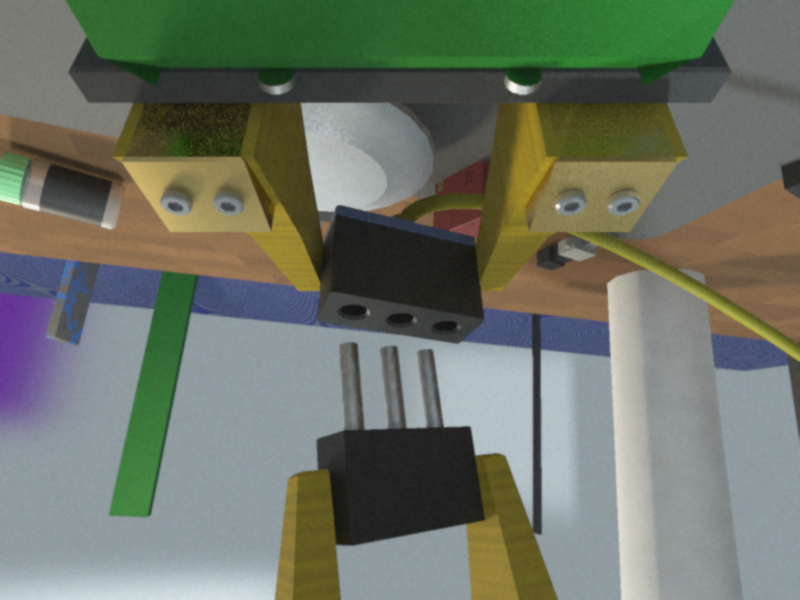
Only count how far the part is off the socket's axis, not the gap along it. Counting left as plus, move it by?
-3 mm

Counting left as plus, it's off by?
3 mm

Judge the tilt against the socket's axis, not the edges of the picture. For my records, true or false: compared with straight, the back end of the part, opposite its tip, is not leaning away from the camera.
False

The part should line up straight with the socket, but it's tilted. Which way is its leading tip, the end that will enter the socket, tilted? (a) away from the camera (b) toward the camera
b

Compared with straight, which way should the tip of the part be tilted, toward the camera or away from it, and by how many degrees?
Away from the camera, 10°

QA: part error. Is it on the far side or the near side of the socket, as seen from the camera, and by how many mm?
Far side, 10 mm

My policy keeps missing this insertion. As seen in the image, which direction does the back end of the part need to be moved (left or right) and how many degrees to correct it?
Left, 6 degrees
